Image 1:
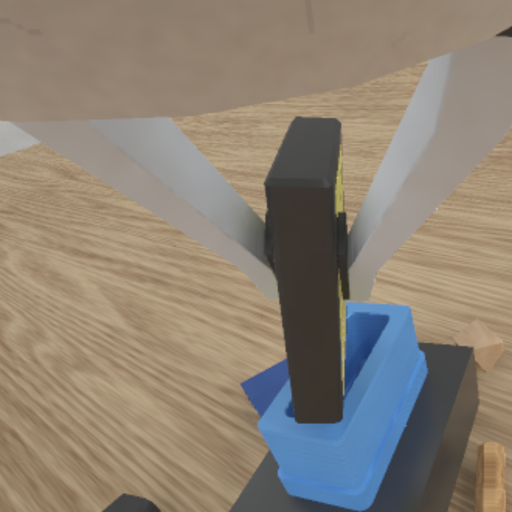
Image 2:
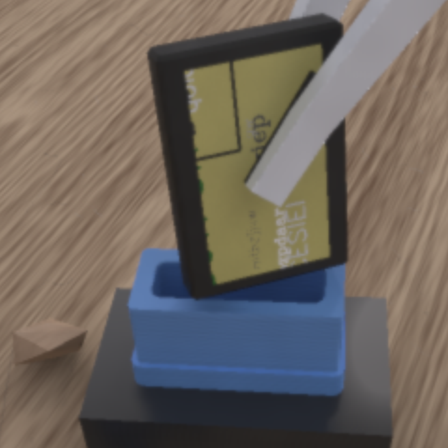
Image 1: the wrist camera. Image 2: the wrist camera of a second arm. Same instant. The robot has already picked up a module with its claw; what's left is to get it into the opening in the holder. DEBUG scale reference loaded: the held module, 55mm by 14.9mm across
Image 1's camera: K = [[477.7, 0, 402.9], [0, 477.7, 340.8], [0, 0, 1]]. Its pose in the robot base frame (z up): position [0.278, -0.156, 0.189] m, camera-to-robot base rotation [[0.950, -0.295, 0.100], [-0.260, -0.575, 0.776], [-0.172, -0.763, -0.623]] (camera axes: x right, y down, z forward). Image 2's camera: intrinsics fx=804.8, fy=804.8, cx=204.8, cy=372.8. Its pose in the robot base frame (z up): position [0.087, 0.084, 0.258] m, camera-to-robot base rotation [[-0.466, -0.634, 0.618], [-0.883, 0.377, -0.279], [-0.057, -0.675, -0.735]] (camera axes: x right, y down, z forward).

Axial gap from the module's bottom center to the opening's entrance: 5 mm
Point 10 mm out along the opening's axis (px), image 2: (237, 258)
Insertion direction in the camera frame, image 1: [0.17, 0.76, 0.62]
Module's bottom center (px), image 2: (265, 274)
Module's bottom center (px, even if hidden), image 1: (324, 367)
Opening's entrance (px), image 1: (341, 360)
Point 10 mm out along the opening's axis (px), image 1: (334, 339)
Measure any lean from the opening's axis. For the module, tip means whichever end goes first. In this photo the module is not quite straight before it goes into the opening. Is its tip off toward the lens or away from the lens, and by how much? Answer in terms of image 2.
Toward the lens, 12°
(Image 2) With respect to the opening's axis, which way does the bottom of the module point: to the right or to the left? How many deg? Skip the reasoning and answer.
Right, 4°
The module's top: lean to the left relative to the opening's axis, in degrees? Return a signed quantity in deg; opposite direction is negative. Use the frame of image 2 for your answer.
4
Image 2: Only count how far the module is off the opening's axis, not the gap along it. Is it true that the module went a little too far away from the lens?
No
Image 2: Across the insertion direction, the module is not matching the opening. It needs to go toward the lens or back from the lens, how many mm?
Back from the lens, 2 mm.
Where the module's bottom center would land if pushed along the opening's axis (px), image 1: (327, 377)
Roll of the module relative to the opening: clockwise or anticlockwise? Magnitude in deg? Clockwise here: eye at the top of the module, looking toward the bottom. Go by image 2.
Anticlockwise, 23°
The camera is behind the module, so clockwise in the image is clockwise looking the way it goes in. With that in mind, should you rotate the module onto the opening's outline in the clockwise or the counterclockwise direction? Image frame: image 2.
Rotate it in the clockwise direction.
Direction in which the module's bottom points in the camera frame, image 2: [0.12, 0.81, 0.57]
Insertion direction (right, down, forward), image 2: [0.06, 0.68, 0.74]
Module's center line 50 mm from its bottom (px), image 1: (315, 239)
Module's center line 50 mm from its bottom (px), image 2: (252, 127)
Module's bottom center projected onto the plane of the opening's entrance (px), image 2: (265, 284)
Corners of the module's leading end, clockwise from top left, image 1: (312, 324), (343, 324), (338, 422), (299, 423)
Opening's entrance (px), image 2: (238, 281)
